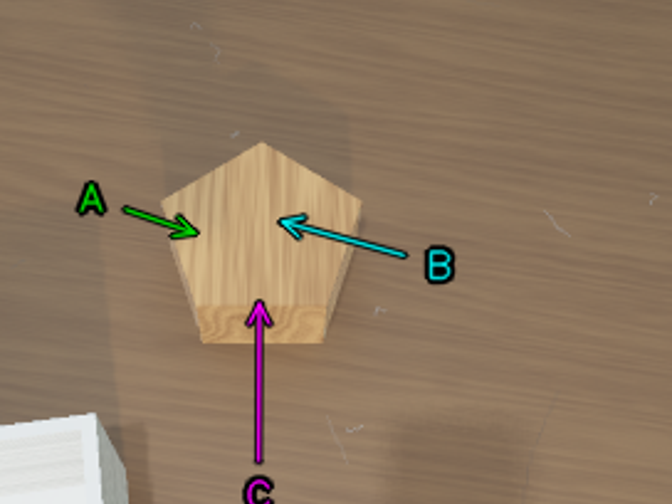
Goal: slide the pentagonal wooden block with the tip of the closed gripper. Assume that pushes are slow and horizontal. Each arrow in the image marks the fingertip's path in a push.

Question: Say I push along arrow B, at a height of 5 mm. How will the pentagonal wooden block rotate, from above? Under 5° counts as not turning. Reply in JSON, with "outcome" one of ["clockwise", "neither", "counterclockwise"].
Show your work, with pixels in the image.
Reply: The push goes from [404, 255] to [282, 221].
In the image, it goes mostly left.
The center of mass is at [262, 251]. Projected to the push's height, it's at [262, 263].
The push's line passes above the center of mass.
Pushing left, above the center of mass, turns it counterclockwise.
Answer: {"outcome": "counterclockwise"}
